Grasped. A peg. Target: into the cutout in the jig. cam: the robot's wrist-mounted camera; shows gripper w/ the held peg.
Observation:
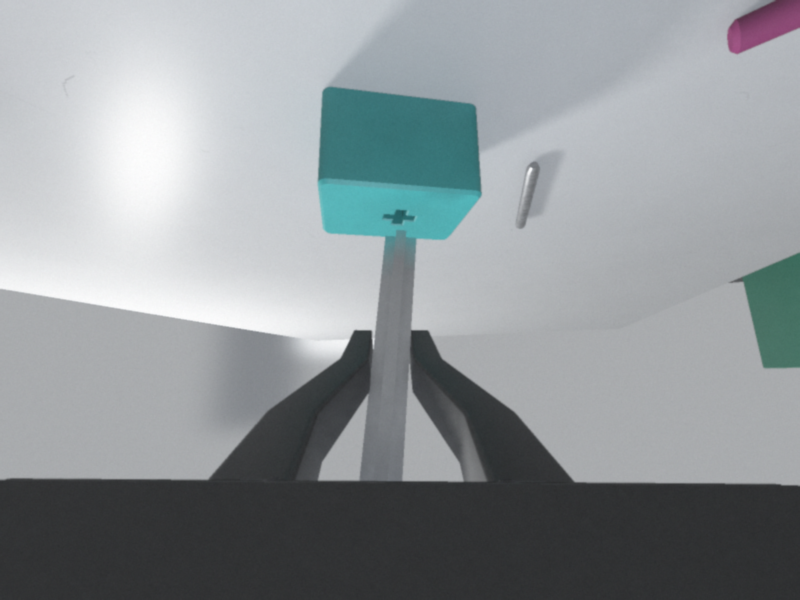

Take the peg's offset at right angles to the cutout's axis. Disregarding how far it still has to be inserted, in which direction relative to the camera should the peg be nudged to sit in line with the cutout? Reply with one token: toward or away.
away

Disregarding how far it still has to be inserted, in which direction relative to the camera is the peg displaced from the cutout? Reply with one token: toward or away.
toward

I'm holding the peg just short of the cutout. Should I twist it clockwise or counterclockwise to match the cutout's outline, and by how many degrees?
Clockwise, 9 degrees.

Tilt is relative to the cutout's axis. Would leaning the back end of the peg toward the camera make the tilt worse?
Yes

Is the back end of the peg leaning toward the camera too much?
Yes

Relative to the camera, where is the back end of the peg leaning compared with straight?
Toward the camera

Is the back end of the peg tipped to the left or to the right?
left
